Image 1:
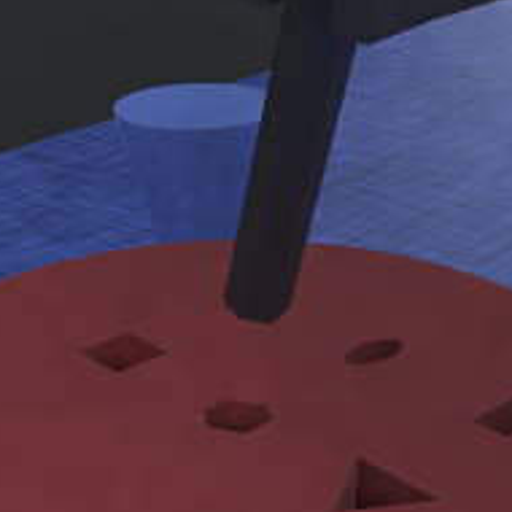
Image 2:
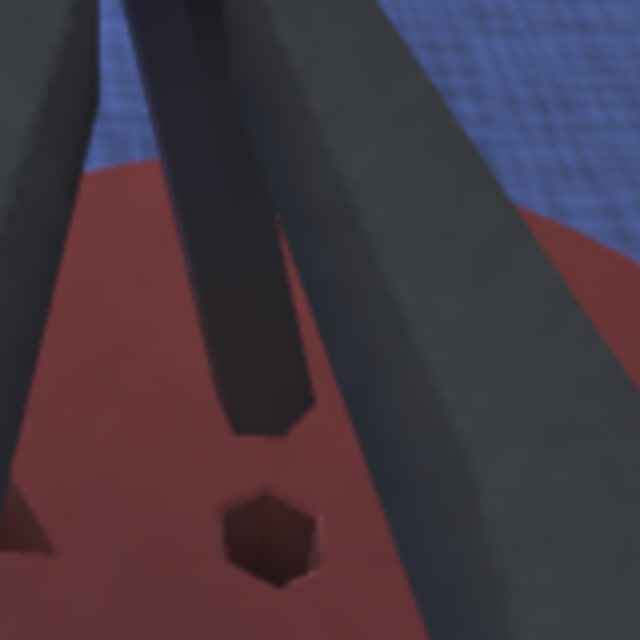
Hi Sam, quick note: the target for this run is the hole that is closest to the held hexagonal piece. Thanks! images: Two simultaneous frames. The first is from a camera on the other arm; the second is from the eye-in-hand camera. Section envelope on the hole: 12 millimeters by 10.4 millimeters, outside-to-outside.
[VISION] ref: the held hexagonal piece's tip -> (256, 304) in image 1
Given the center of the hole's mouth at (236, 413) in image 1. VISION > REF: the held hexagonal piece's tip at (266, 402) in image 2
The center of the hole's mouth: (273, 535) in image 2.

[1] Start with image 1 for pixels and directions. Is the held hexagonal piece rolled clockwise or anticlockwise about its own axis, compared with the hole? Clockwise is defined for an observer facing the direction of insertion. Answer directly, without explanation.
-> Anticlockwise
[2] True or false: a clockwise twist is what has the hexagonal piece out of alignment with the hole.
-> False
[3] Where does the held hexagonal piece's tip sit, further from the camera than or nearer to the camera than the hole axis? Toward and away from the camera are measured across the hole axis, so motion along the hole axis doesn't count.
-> Nearer
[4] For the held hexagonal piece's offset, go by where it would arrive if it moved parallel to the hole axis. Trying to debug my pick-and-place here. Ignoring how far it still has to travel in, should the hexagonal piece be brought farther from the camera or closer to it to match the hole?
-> Farther
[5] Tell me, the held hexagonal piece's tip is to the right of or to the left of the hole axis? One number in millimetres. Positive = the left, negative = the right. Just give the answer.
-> -3
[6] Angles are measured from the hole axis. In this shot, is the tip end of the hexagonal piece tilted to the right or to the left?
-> It's tilted to the left.
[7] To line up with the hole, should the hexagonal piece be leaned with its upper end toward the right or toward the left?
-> Its upper end should be leaned toward the left.
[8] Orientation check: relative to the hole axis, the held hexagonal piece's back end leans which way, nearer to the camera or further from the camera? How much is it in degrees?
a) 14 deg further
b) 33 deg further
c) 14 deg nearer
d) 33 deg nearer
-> c
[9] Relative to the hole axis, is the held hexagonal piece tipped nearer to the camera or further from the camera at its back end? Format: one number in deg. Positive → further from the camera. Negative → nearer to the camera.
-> -14
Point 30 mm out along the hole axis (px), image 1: (235, 245)
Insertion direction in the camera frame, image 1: [0.04, 0.88, 0.47]
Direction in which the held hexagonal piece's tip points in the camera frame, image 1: [-0.12, 0.73, 0.67]
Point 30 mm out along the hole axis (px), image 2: (311, 328)
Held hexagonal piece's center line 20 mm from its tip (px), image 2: (232, 252)
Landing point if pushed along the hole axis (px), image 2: (241, 542)
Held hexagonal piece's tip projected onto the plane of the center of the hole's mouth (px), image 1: (255, 418)
